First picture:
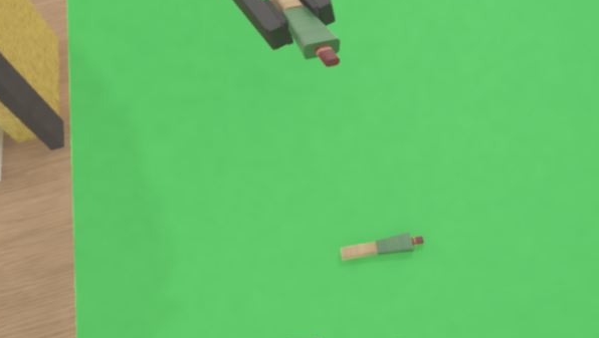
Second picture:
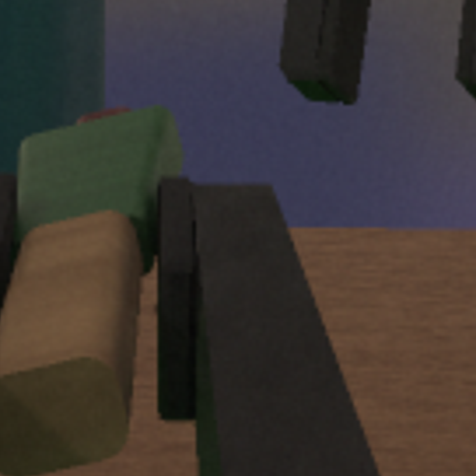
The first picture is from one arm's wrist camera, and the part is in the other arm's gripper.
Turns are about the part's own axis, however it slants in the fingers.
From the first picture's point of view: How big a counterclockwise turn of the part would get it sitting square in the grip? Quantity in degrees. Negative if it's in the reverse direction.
15.0
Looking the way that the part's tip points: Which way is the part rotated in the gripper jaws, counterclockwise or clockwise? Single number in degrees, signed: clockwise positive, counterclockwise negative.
-15.0
